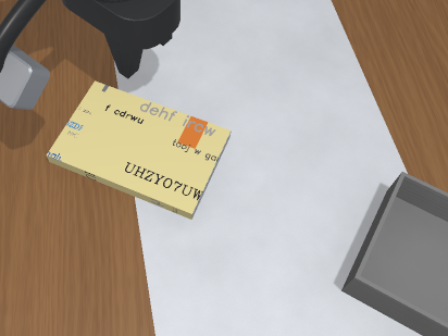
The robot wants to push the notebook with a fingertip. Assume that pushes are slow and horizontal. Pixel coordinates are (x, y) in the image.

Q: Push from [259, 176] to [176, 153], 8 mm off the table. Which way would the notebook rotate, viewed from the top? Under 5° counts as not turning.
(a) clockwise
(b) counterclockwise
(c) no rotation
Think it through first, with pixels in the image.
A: In the image, it goes mostly left.
The center of mass is at [140, 146].
The push's line passes through the center of mass.
Pushing left, through the center of mass, slides it with almost no turn.
Answer: c
